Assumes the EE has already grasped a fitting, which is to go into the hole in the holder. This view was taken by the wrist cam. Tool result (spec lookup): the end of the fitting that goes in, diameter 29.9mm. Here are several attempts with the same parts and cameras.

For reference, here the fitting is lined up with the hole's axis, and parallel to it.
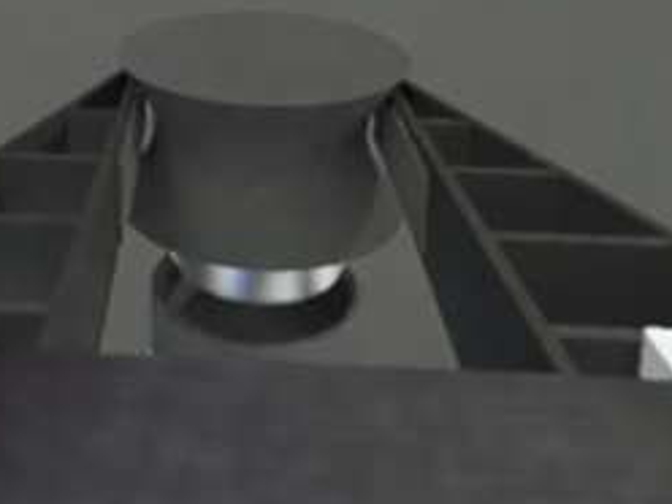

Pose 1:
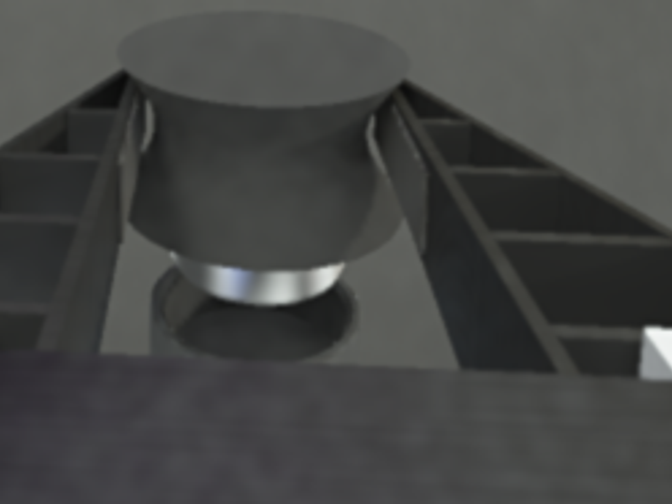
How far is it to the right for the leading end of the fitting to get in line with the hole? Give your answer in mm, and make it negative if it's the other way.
-0.2
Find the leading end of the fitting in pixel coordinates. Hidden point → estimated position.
(256, 255)
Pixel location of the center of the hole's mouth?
(254, 300)

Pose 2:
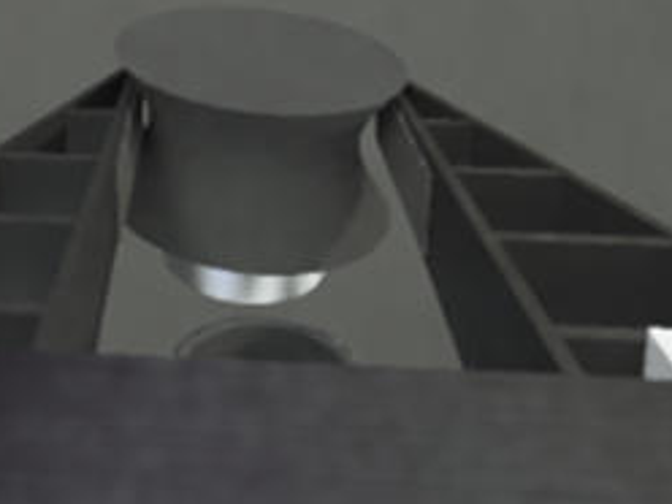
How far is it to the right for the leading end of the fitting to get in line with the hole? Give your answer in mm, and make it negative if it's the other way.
4.9
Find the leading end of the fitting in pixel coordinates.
(241, 252)
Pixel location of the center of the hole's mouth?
(267, 375)

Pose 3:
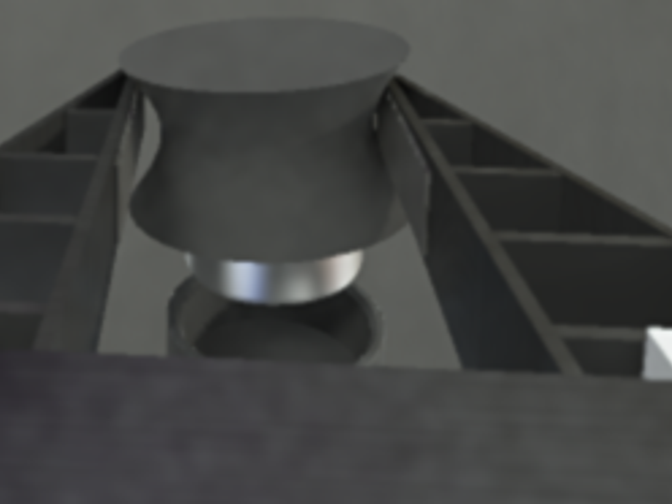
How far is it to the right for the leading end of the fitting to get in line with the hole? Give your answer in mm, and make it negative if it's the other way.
0.4
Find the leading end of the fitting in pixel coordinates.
(273, 260)
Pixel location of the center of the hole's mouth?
(274, 313)

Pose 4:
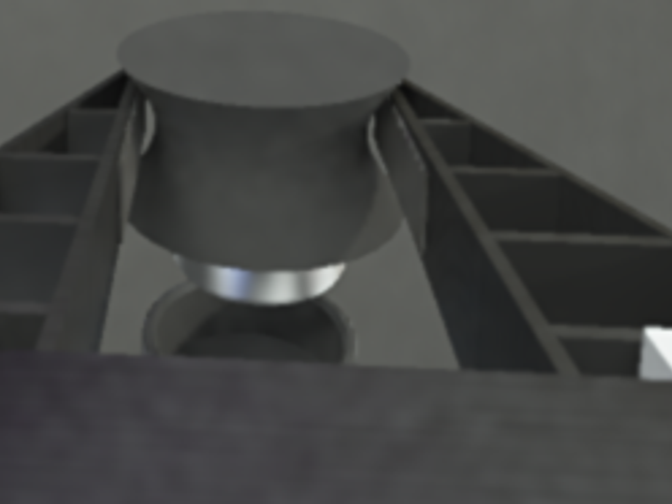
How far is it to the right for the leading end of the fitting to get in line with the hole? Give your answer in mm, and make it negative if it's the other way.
-1.3
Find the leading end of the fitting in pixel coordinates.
(257, 255)
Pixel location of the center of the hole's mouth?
(248, 328)

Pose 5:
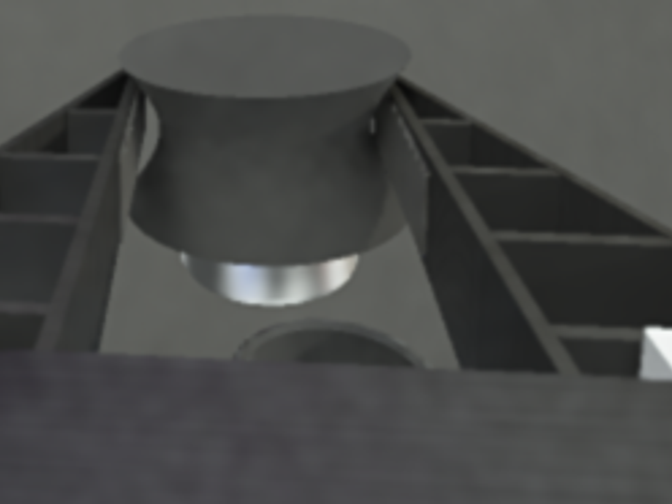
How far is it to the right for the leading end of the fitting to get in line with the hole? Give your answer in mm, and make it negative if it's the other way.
11.8
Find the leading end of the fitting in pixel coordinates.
(268, 258)
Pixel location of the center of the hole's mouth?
(335, 374)

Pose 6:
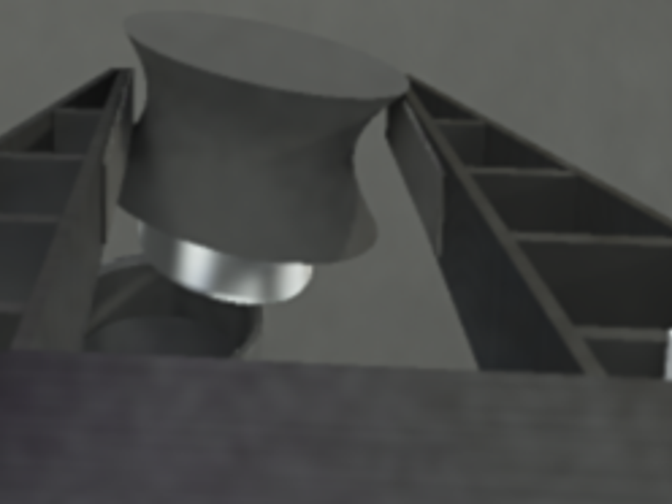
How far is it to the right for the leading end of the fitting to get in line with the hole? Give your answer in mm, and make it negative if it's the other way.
-10.9
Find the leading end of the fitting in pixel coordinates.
(222, 257)
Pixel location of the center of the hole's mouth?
(157, 309)
